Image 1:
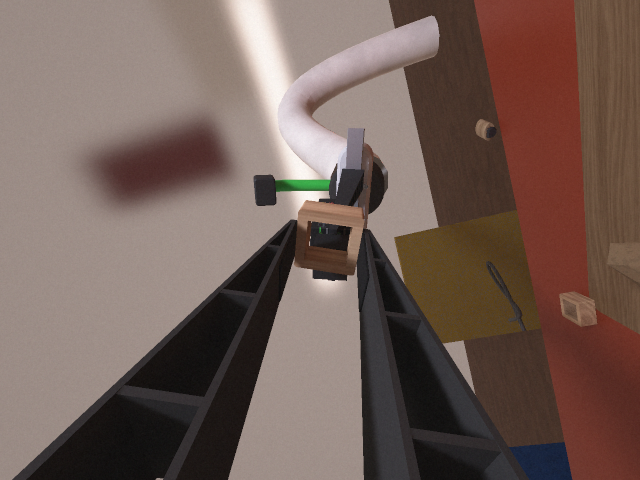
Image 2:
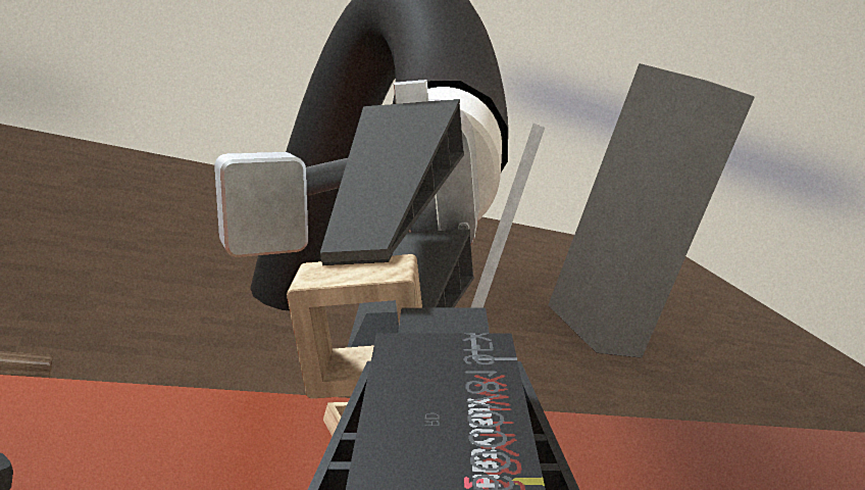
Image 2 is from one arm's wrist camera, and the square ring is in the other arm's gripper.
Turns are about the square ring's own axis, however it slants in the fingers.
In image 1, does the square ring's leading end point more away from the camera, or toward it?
away
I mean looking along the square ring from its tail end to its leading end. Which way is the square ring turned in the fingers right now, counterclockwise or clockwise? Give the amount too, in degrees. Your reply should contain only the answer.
0°
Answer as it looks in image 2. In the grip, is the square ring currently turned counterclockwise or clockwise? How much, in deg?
0°
